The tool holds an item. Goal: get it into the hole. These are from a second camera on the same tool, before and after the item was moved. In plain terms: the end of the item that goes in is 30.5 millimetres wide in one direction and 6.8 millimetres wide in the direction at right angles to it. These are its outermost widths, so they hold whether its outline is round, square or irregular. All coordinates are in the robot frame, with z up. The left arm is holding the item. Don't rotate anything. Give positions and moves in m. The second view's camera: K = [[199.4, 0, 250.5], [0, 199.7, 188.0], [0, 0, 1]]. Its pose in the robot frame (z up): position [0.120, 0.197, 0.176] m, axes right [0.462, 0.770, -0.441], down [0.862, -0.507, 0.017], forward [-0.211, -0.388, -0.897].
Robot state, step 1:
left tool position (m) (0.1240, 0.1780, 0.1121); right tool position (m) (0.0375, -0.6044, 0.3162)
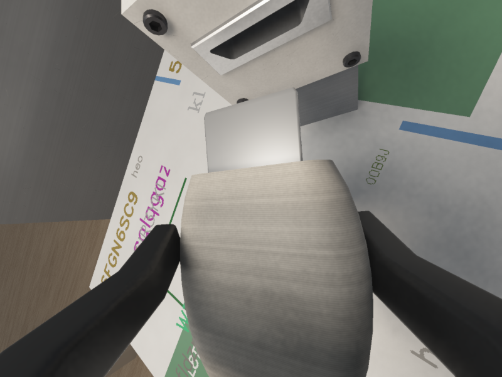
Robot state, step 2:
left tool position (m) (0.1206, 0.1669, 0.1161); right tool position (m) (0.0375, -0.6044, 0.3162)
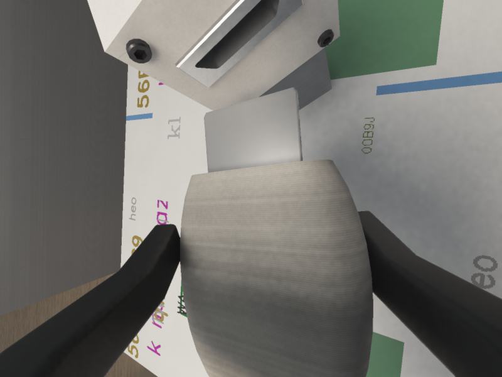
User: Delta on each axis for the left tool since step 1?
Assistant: (-0.0034, -0.0111, 0.0040)
